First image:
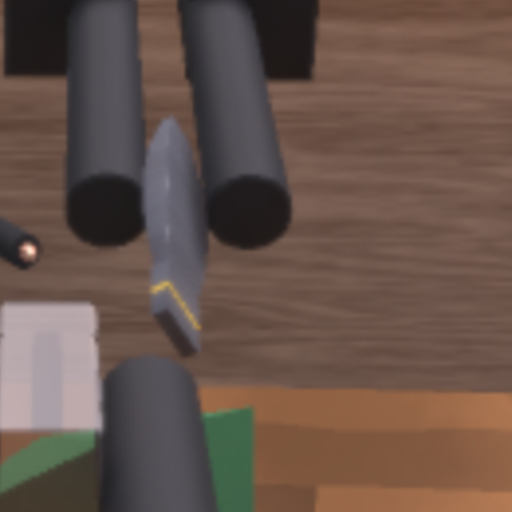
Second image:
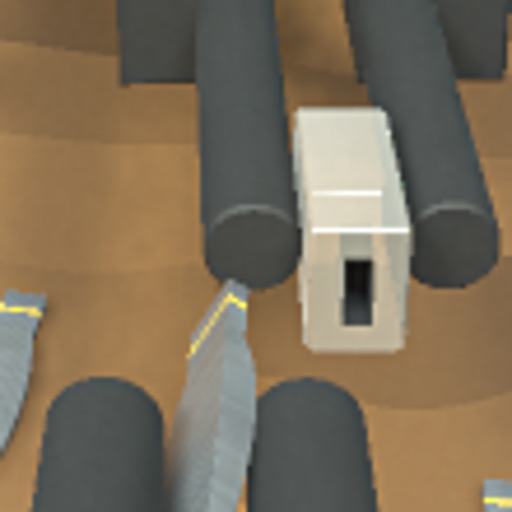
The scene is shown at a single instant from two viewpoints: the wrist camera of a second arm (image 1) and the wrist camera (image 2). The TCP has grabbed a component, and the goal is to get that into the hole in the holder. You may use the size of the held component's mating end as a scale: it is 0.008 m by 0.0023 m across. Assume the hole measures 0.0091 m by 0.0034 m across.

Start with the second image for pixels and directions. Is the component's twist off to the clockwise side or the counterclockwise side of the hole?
clockwise
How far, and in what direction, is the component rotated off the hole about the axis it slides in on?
30.5 degrees clockwise
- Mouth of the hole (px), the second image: (358, 292)
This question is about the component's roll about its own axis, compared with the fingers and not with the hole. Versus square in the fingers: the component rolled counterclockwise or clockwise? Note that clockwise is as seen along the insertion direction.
Clockwise
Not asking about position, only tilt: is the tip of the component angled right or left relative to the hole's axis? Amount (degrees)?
Right, 3.5°
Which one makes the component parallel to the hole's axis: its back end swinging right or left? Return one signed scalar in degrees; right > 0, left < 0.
3.5
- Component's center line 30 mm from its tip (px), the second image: (204, 479)
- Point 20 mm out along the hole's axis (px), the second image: (379, 421)
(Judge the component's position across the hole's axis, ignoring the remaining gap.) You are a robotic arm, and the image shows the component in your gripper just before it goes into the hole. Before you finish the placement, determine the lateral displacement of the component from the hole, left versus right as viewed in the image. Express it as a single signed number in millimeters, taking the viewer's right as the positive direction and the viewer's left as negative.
-15 mm
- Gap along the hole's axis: 5 mm
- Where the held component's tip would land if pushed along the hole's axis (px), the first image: (179, 355)
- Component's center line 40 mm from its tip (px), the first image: (175, 143)
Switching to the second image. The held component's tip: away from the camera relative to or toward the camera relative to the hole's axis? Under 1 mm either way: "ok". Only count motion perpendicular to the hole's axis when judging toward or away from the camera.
Toward
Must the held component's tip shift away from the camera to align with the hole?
Yes
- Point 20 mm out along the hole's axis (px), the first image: (47, 278)
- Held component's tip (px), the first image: (175, 334)
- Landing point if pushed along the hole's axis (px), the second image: (218, 283)
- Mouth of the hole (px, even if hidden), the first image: (47, 366)
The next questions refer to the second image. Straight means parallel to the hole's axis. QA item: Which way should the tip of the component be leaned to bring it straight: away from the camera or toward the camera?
The tip should be leaned 9.7° toward the camera.
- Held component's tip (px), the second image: (220, 310)
